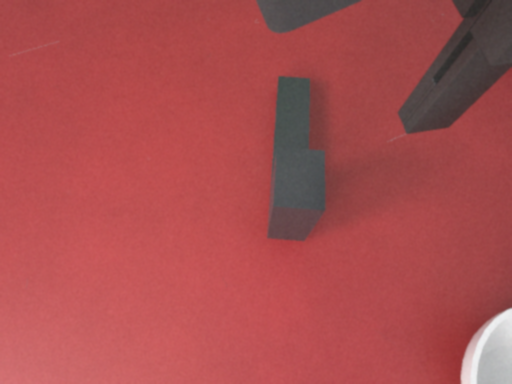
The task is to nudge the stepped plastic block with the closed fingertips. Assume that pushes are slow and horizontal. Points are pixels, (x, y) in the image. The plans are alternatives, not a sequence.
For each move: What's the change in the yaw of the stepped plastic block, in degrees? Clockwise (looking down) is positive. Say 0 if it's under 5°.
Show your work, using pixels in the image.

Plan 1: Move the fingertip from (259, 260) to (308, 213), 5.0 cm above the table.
Center of mass: (291, 172)
Looking along the push, its line passes 3.2 cm right of the center of mass.
Pushing on the right turns it counterclockwise.
Answer: -12

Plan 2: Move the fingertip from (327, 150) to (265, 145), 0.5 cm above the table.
Center of mass: (291, 172)
Looking along the push, its line passes 3.3 cm right of the center of mass.
Pushing on the right turns it counterclockwise.
Answer: -40

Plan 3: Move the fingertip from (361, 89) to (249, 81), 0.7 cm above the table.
Center of mass: (291, 172)
Looking along the push, its line passes 9.7 cm right of the center of mass.
Pushing on the right turns it counterclockwise.
Answer: -31
